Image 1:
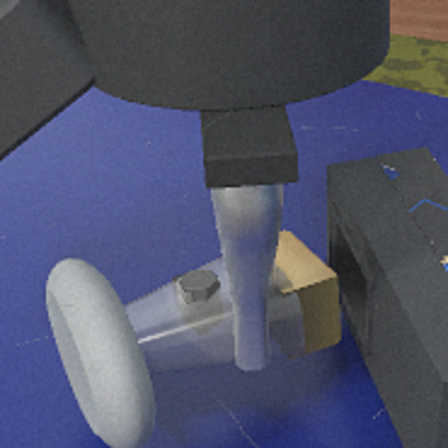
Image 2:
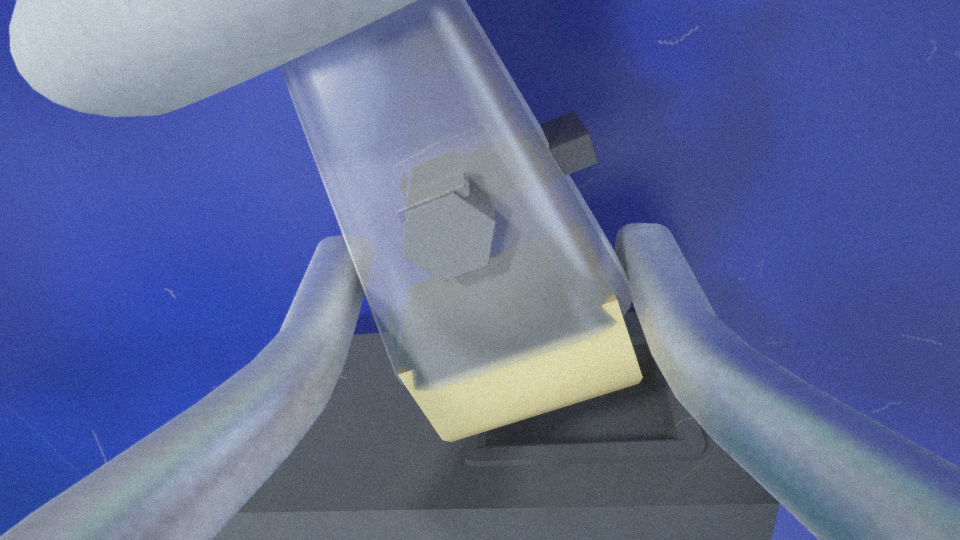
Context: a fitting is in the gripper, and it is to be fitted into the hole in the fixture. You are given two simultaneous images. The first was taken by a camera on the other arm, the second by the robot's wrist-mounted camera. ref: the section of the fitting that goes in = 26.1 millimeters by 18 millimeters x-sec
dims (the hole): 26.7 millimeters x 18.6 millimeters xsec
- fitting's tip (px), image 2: (533, 366)
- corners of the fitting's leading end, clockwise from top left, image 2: (451, 353), (604, 300), (638, 383), (451, 442)
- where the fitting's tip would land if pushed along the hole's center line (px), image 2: (541, 412)
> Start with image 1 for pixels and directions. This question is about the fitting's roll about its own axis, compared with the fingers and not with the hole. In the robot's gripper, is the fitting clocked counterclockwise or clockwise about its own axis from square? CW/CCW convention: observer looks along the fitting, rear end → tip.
counterclockwise
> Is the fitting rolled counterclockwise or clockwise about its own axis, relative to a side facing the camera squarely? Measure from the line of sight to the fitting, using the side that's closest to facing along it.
clockwise
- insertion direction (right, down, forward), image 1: [0.98, -0.14, 0.12]
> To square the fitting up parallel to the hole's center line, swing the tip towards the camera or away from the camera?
towards
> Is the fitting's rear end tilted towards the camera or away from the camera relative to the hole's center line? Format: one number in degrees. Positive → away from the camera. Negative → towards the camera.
-9
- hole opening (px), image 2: (574, 387)
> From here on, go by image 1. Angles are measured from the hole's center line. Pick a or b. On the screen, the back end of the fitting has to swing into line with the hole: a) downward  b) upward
b
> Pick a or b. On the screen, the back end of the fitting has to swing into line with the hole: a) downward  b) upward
b
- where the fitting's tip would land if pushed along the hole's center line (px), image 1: (354, 276)
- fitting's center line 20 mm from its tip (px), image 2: (478, 252)
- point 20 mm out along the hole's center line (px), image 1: (269, 292)
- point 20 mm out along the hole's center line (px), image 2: (561, 285)
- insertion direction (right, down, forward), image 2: [0.19, 0.80, 0.57]
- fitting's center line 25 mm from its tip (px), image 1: (218, 315)
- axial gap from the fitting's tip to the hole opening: 9.7 mm
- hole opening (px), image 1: (347, 278)
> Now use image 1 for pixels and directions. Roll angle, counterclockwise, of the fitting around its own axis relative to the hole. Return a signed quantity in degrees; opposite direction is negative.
9
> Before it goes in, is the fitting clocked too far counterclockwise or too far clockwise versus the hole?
counterclockwise
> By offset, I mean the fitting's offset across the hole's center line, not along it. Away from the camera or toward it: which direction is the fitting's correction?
Away from the camera.
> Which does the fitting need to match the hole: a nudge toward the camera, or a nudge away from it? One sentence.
It needs a nudge away from the camera.
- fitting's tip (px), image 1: (315, 283)
